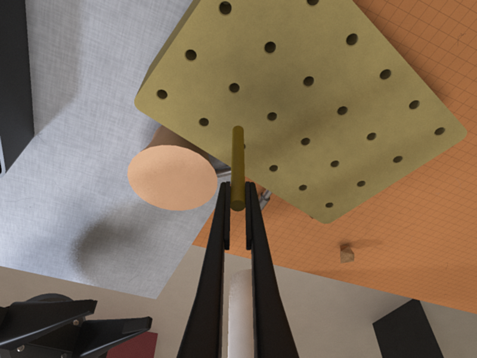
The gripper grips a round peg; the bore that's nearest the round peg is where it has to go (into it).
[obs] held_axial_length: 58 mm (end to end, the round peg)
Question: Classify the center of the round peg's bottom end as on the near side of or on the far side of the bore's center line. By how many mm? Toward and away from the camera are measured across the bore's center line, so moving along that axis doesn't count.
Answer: far side, 4 mm
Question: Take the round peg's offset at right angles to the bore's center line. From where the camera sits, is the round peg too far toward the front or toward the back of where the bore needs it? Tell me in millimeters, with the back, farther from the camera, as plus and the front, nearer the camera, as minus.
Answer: +4 mm
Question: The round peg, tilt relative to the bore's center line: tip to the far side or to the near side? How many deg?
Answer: far side, 4°
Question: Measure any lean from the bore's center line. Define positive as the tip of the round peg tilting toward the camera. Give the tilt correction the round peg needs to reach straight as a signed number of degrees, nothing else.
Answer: 4
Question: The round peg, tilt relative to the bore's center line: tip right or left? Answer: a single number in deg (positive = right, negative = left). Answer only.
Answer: 0
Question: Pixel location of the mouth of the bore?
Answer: [234, 88]
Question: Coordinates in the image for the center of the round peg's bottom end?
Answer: [238, 130]
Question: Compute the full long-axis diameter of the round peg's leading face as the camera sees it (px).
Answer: 11 px
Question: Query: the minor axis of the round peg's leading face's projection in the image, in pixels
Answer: 10 px
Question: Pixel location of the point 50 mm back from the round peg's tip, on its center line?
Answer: [237, 191]
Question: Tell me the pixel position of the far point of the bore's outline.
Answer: [234, 93]
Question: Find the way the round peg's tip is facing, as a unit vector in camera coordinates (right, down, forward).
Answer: [0.00, -0.63, 0.78]
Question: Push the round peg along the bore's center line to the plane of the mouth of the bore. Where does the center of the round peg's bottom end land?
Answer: [238, 93]
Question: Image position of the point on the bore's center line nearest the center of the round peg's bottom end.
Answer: [233, 125]
